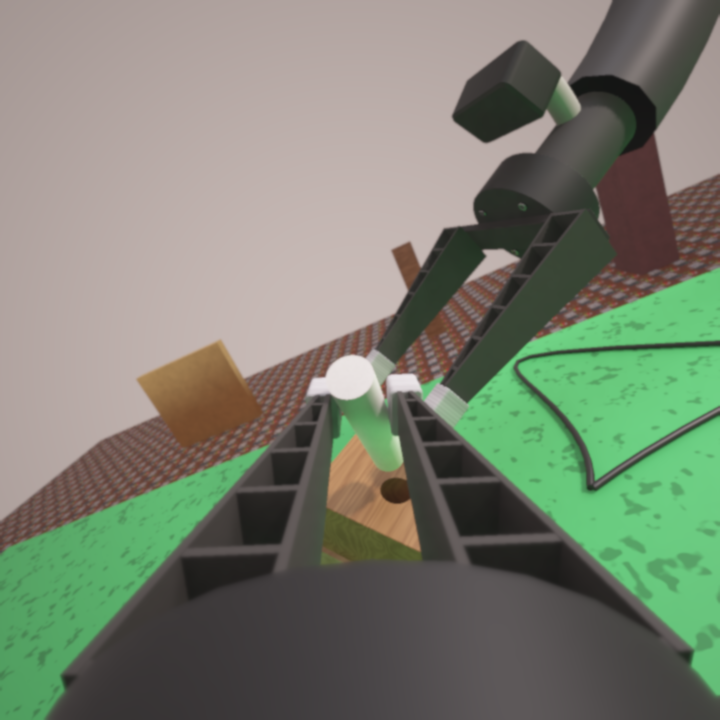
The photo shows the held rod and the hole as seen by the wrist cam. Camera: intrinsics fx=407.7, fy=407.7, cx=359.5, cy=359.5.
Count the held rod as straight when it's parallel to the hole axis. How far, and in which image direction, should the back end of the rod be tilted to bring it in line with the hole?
8° to the right

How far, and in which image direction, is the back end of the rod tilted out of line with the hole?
8° to the left

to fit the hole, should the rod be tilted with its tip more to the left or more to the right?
left

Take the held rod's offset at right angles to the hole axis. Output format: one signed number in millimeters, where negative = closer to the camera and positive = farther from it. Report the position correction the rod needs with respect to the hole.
-1

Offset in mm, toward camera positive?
-1 mm

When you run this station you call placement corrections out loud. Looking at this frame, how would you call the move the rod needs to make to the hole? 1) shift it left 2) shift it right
2

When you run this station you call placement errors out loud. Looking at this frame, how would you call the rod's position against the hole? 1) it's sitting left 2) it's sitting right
1

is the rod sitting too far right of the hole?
no

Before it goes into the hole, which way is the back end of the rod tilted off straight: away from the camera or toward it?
The back end is tilted 28° toward the camera.
